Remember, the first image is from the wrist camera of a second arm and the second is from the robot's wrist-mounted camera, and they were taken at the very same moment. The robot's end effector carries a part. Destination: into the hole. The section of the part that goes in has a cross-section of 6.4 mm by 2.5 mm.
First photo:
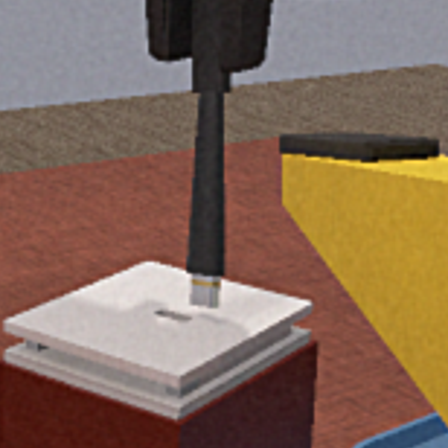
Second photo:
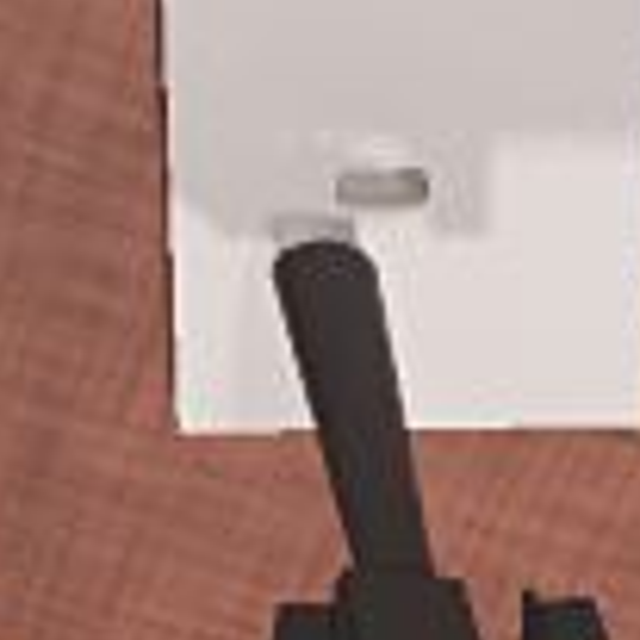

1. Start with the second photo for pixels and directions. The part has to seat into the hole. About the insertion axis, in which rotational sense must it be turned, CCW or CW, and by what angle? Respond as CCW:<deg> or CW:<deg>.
CCW:17.4
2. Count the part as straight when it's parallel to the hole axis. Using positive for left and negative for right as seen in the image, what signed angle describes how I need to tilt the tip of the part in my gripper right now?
-7.3°
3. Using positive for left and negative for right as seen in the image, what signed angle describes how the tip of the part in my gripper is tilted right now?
7.3°
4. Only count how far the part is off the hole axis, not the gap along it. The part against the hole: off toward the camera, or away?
away
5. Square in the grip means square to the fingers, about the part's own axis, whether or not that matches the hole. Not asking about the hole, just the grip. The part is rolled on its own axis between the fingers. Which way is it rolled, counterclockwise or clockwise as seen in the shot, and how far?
Clockwise, 18.1°
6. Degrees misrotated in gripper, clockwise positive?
+18.1°
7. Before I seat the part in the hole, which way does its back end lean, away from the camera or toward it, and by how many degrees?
Away from the camera, by 12.0 degrees.
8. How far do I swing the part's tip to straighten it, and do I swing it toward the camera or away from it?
12.0°, away from the camera
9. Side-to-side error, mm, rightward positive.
-5.5 mm
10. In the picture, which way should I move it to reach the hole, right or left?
right
